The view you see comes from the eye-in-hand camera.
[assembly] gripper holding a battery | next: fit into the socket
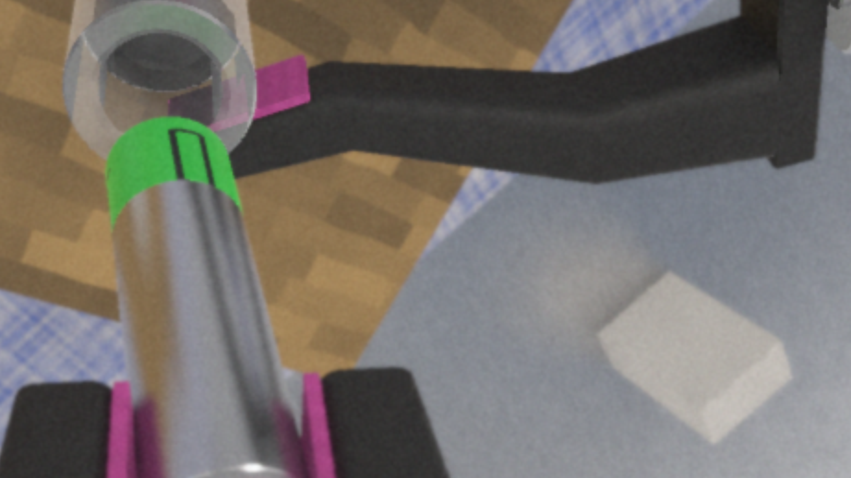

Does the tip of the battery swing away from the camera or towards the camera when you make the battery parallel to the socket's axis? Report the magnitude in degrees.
Away, 2°
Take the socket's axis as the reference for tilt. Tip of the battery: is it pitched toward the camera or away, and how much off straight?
Toward, 2°
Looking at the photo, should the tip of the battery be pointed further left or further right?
It should be pointed further right.
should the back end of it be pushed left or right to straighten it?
left
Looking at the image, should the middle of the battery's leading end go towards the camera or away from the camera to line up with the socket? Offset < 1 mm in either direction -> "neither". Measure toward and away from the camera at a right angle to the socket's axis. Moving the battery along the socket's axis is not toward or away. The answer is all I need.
Towards
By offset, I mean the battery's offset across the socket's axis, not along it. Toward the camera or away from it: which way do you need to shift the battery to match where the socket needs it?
Toward
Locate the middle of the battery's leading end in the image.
(167, 169)
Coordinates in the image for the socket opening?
(160, 96)
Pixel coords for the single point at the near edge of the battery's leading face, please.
(168, 114)
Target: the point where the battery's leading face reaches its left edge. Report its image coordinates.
(105, 171)
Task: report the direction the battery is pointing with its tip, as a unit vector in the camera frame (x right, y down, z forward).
[-0.18, -0.72, 0.67]
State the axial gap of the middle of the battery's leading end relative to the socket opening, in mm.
10.9 mm
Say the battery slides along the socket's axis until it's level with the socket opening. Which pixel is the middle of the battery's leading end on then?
(168, 121)
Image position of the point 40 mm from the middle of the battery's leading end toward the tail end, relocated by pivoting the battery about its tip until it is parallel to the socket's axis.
(166, 424)
